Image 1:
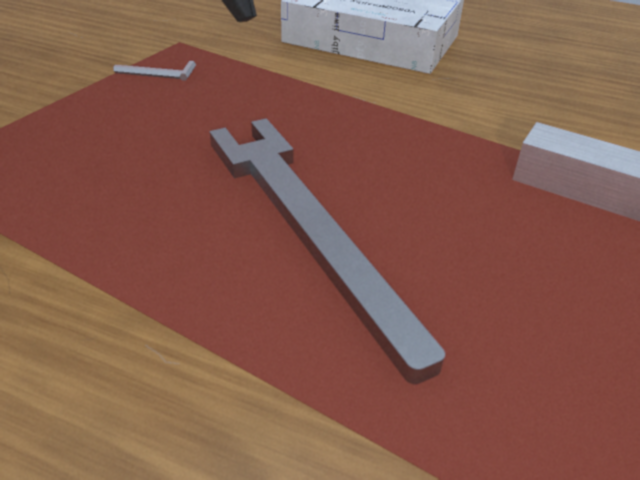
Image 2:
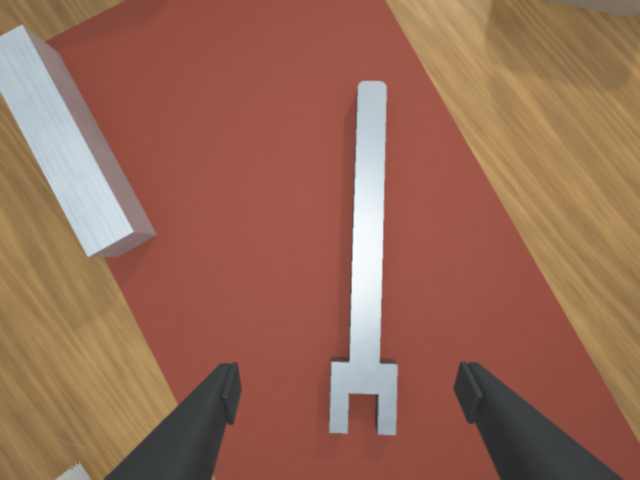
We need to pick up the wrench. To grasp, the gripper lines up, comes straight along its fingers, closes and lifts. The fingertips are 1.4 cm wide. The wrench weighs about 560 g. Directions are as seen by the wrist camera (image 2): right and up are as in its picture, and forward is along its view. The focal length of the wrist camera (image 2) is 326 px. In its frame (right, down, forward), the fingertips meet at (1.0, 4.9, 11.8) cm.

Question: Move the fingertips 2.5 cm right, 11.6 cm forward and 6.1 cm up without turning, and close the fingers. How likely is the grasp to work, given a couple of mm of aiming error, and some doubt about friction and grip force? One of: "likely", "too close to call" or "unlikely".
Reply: too close to call
